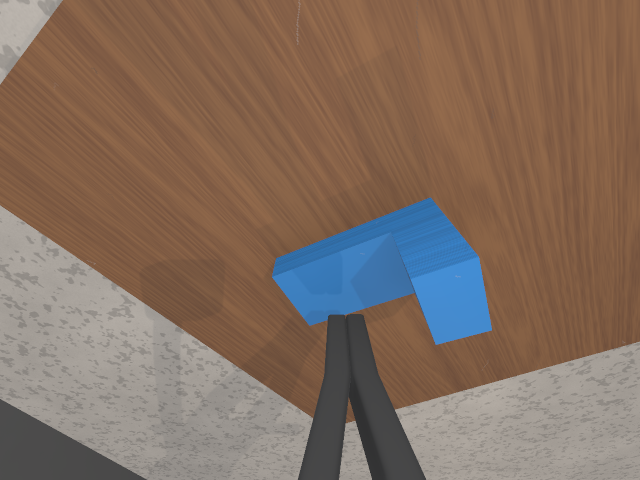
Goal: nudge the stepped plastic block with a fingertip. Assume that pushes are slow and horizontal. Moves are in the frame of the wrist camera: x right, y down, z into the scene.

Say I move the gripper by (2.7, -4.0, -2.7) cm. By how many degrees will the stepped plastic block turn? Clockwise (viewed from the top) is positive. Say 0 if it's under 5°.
20
